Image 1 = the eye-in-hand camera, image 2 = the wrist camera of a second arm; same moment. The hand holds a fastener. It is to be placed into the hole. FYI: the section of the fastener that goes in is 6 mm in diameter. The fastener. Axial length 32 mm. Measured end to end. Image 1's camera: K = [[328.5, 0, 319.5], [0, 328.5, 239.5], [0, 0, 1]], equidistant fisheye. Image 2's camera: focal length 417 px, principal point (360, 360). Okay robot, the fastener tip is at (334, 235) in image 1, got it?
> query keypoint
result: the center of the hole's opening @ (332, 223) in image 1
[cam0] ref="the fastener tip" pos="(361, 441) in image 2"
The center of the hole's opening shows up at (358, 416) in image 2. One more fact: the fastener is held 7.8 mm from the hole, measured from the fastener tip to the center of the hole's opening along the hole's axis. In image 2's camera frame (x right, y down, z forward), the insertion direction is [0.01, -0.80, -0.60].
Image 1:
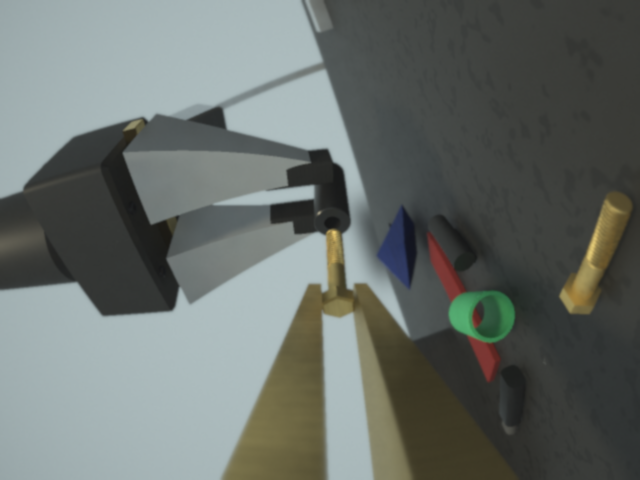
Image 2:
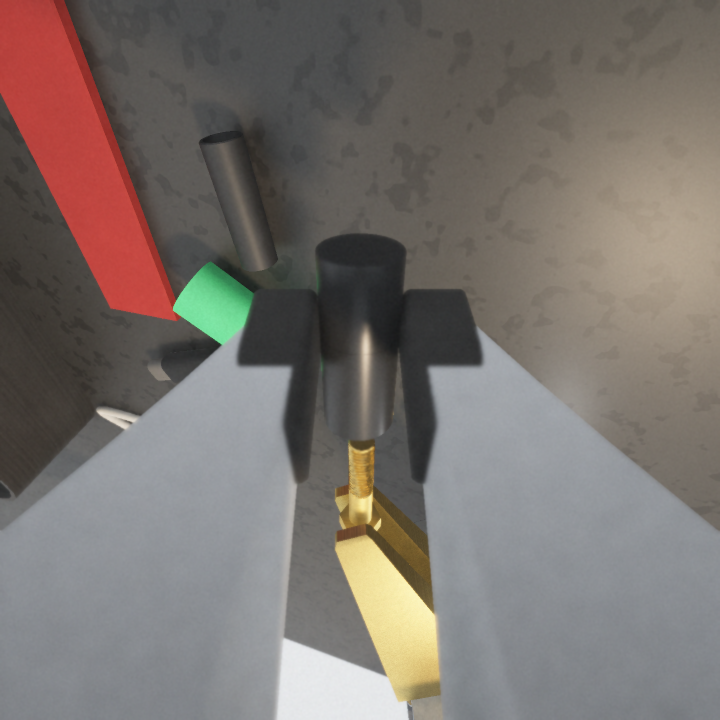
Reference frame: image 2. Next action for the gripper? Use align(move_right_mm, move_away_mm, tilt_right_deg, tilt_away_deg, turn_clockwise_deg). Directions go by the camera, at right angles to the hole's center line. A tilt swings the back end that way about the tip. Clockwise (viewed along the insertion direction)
align(-0.7, -0.3, 0, 0, 0)
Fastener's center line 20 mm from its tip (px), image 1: (336, 277)
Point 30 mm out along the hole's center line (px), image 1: (336, 284)
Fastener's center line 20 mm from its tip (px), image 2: (360, 497)
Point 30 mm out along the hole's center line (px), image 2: (357, 503)
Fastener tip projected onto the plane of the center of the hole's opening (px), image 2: (362, 415)
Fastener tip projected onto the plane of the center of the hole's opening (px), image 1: (333, 221)
